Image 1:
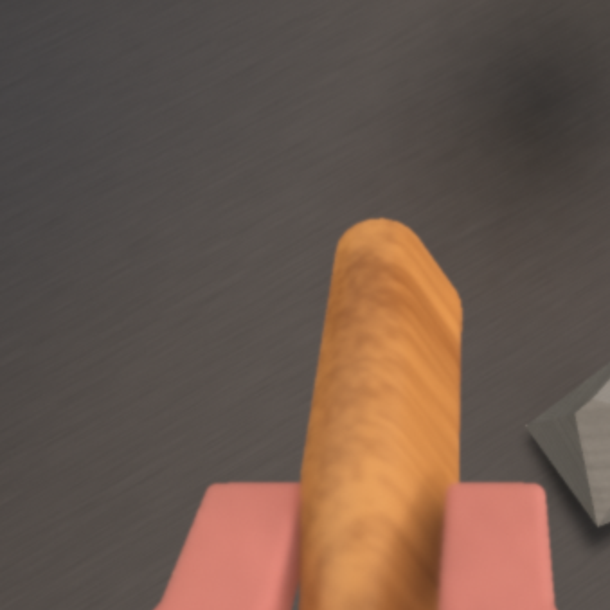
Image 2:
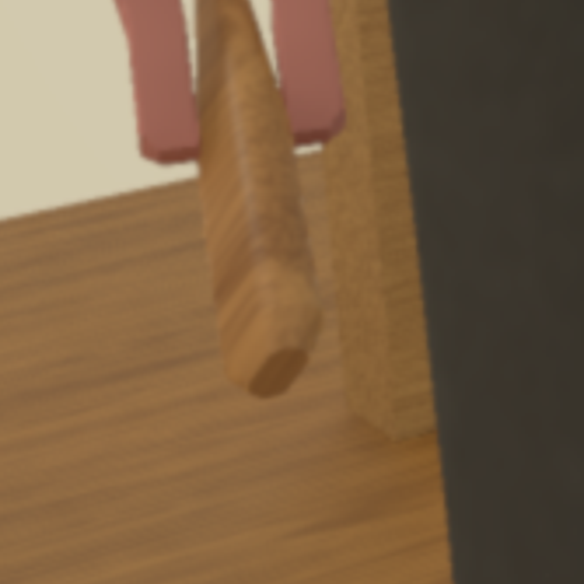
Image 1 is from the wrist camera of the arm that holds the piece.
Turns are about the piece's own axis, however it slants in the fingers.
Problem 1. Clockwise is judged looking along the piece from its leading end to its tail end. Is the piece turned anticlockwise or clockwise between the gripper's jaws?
Clockwise
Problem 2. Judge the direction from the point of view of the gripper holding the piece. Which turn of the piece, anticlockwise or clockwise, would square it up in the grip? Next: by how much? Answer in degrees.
Clockwise, 30°
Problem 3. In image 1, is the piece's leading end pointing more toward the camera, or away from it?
Away
